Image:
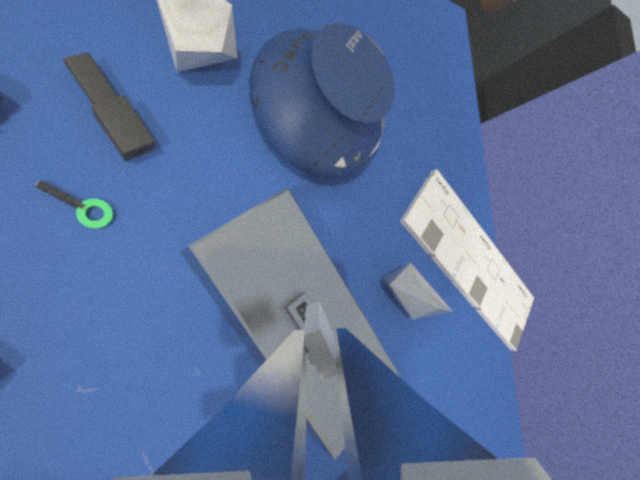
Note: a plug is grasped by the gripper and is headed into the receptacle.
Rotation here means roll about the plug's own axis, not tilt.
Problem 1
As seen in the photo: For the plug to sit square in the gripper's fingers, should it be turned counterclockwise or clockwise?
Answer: clockwise
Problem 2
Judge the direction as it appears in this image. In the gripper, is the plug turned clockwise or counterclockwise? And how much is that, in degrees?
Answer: 19 degrees counterclockwise
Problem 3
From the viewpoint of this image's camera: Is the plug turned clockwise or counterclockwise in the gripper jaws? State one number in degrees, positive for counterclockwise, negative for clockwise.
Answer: 19
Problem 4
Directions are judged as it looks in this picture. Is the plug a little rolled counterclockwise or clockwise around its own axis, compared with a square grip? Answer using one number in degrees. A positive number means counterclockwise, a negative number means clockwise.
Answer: 19
